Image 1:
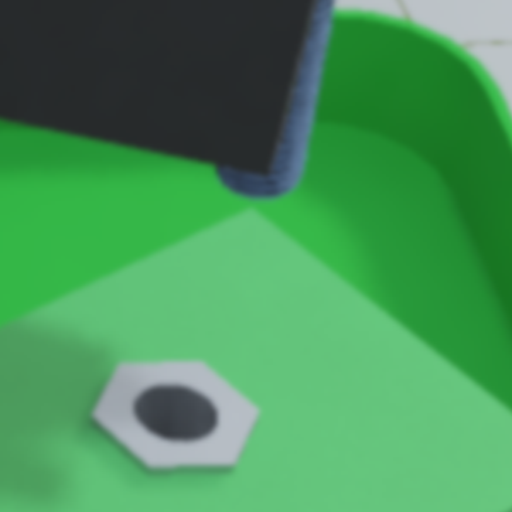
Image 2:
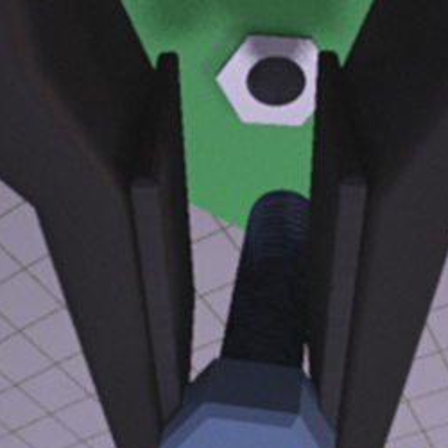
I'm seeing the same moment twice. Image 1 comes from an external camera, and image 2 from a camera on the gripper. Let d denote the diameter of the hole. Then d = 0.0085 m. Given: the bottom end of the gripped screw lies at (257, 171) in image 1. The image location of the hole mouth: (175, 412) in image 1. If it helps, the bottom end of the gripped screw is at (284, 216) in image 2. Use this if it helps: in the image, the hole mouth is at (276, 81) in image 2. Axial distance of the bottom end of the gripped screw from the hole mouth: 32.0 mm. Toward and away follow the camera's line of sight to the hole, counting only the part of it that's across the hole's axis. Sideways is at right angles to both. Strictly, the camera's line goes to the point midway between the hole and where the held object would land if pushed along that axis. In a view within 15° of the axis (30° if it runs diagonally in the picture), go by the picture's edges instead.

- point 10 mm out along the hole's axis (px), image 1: (193, 339)
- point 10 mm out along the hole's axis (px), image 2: (278, 112)
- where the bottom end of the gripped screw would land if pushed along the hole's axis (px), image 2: (276, 93)
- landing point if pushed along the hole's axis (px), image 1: (195, 417)
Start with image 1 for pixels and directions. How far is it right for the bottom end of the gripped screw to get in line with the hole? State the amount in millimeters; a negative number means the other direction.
-2.0
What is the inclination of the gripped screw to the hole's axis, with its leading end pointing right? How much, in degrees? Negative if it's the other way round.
3
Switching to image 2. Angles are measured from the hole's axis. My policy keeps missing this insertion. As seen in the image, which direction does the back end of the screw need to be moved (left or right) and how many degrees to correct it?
Right, 7 degrees
